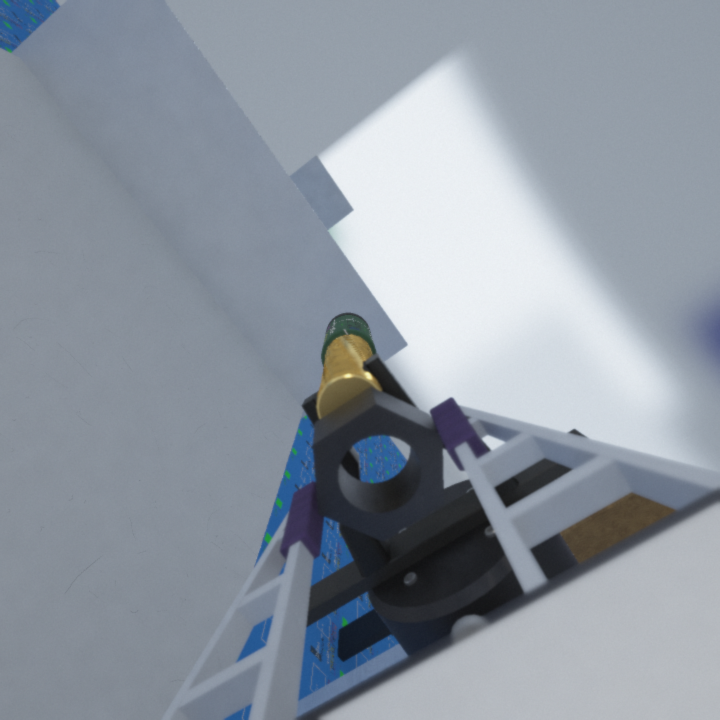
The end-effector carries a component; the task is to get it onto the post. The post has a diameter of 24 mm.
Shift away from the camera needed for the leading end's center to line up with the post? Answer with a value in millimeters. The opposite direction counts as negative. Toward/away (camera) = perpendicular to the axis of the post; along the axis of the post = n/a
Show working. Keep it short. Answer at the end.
Leading end at [374, 448], post at [350, 407]
Gap along the axis ≈ 3.5 mm
Pushed straight on, it lands at [373, 444]
Its miss has a component of 39.2 px away from the camera
Scale that way ≈ 2.74 px/mm
Offset = 39.2 / 2.74 = 14.3 mm
So: -14.3
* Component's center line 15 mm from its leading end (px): [378, 467]
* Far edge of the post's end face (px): [354, 437]
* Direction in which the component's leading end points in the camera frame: [-0.07, -0.21, 0.97]
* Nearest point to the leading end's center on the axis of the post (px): [351, 411]
